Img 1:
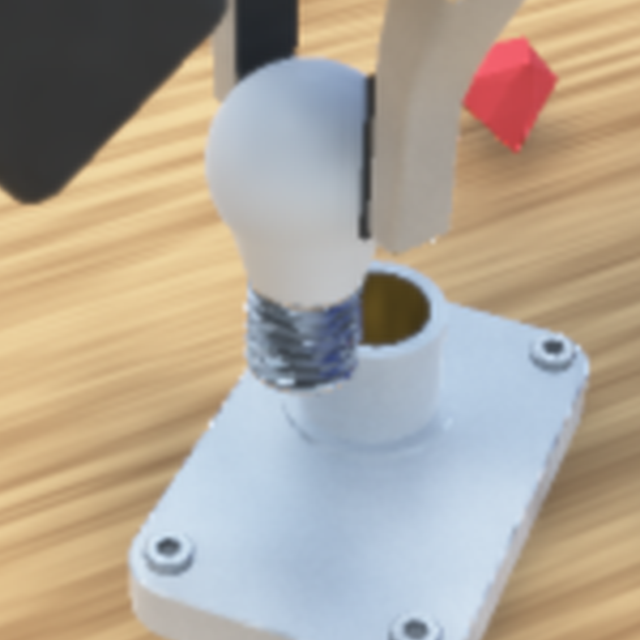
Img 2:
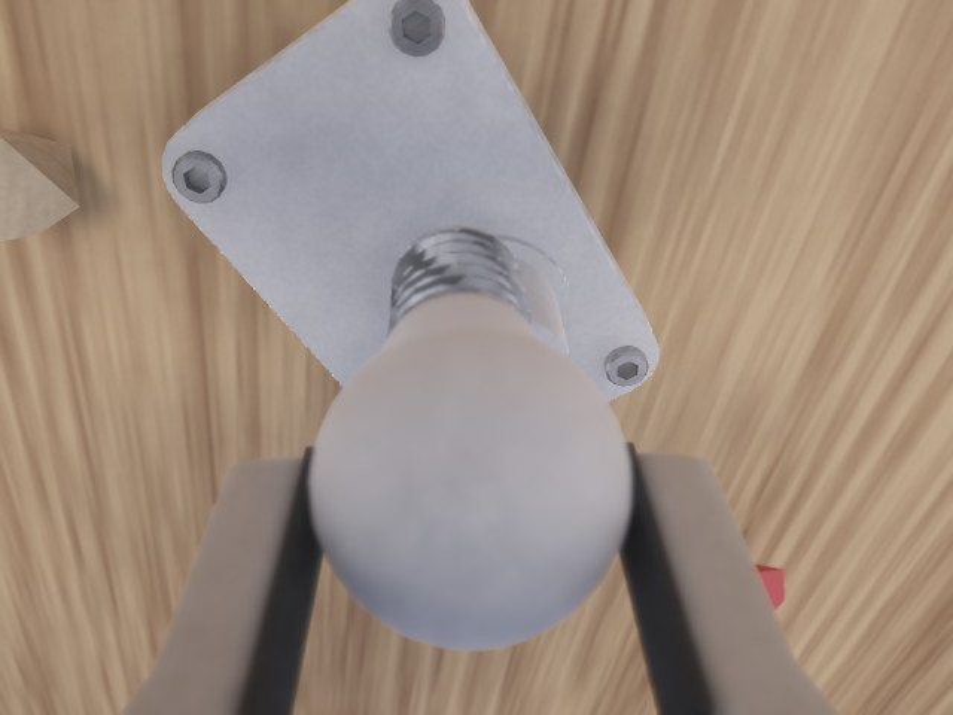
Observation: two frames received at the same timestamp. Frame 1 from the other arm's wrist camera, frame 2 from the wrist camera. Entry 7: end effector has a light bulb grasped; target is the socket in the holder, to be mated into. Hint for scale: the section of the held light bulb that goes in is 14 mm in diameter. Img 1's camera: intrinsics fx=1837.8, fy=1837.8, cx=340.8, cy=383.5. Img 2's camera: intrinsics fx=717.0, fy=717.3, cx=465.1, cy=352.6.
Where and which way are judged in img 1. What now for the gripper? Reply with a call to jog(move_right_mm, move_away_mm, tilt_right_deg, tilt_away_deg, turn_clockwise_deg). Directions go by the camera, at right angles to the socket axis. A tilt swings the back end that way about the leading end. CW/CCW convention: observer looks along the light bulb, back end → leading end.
jog(8.7, 12.1, -1, -3, 0)
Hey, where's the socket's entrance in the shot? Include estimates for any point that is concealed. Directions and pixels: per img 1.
[373, 307]
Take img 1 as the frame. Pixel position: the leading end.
[302, 361]
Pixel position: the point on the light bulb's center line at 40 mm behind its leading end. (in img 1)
[311, 76]
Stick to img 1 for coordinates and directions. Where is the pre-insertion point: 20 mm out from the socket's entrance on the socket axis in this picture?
[380, 181]
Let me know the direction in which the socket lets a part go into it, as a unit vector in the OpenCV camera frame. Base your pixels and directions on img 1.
[-0.03, 0.73, 0.69]
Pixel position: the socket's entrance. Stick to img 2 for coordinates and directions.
[494, 380]
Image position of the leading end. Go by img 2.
[456, 281]
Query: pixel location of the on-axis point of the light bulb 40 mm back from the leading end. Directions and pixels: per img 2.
[479, 612]
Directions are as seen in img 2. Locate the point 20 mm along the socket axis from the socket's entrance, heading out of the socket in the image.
[503, 503]
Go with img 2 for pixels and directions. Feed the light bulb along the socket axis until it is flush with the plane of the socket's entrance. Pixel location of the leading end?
[456, 275]
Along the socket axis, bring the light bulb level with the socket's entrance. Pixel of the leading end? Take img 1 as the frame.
[301, 369]
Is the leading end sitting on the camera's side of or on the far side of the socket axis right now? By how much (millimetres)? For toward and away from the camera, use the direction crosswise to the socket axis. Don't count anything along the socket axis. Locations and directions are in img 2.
camera's side, 14.4 mm
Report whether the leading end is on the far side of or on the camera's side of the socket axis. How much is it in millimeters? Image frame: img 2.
camera's side, 14.4 mm
